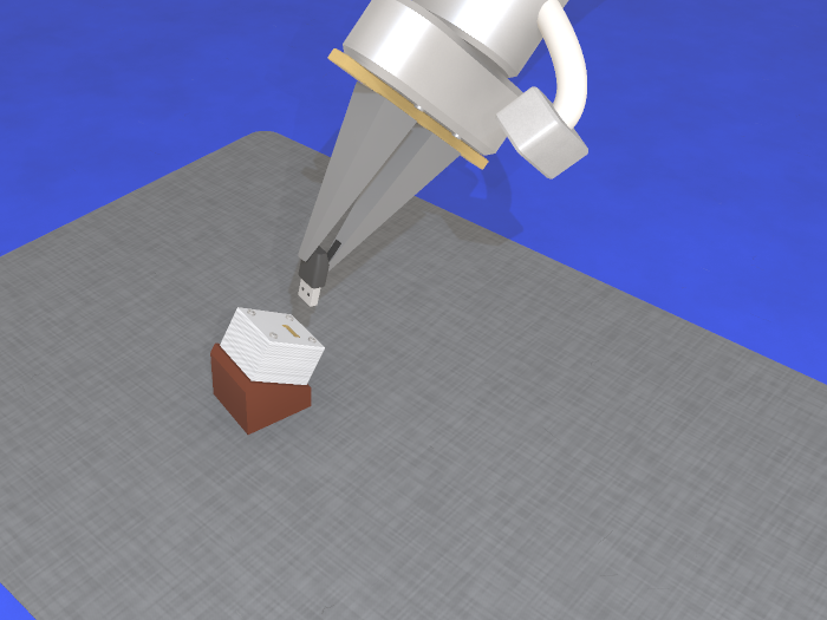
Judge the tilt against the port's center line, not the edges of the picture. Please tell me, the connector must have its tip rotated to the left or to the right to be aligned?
To the left.
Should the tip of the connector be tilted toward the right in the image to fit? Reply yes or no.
no
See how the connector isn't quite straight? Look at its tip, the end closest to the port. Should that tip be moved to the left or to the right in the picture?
Left
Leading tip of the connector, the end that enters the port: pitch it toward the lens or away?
Toward the lens
